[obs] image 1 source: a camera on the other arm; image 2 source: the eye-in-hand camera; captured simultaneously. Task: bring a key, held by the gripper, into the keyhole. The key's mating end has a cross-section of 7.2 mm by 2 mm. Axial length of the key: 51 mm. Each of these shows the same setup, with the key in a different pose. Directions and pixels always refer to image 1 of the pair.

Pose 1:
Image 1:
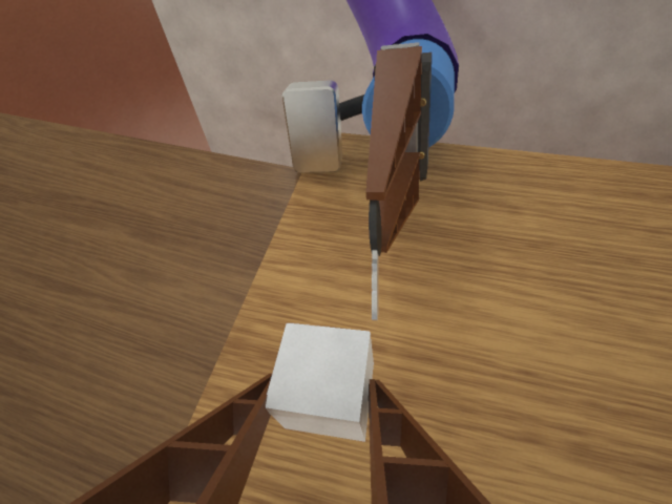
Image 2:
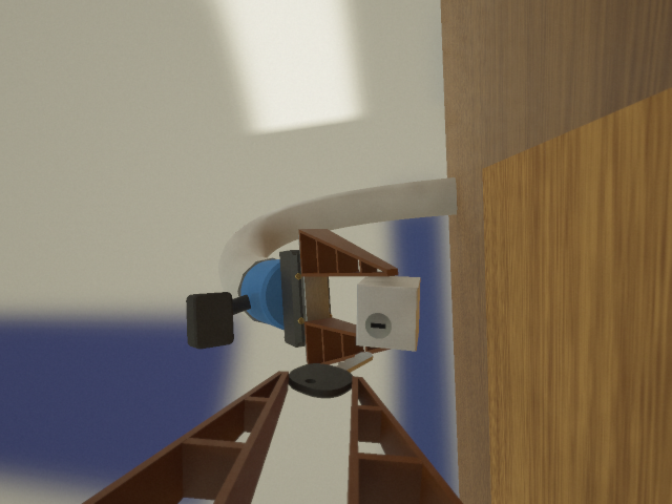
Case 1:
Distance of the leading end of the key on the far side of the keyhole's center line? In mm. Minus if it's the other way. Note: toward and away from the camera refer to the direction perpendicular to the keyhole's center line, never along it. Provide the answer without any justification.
-4.5
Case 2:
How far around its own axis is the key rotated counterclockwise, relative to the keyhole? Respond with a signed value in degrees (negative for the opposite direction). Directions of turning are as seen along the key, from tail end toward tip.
-3
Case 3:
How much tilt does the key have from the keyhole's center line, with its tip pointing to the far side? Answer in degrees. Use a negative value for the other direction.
17
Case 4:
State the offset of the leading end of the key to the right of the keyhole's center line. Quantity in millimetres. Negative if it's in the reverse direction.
11.3
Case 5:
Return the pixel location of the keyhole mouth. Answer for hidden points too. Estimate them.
[342, 340]
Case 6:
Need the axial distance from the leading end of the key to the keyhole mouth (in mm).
8.3 mm

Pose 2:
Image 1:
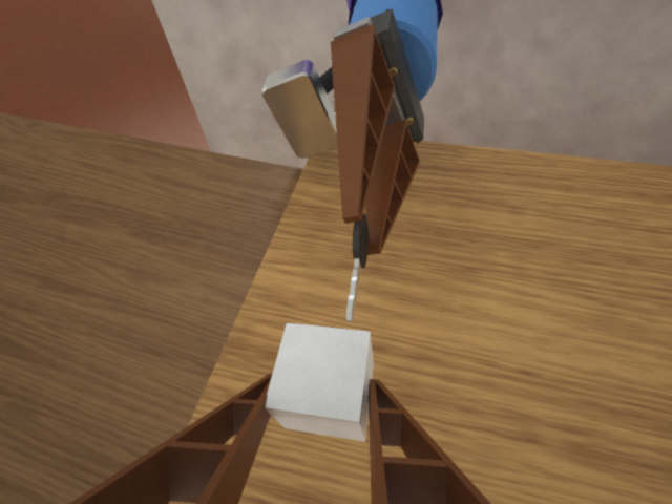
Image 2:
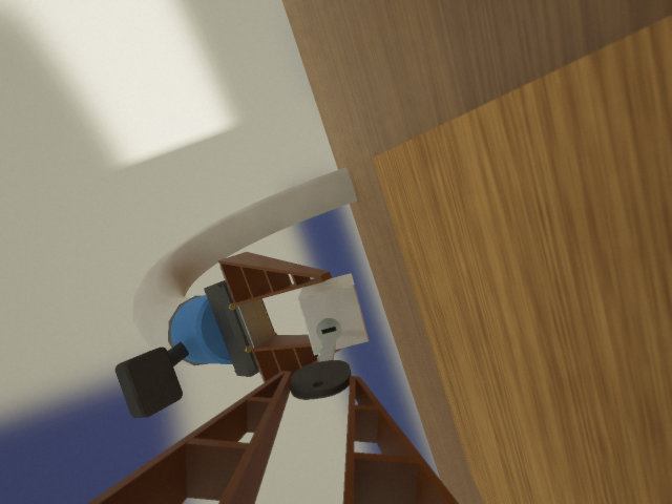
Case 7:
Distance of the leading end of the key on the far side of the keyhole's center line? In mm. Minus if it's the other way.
-0.3
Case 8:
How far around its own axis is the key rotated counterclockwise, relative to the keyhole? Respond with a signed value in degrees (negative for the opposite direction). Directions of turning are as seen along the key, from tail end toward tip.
-4
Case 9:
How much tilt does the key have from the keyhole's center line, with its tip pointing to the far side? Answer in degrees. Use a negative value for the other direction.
4
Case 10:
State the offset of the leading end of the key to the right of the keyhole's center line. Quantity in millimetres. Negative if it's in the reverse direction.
1.3
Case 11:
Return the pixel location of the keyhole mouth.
[342, 340]
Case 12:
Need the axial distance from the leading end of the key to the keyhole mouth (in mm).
8.3 mm
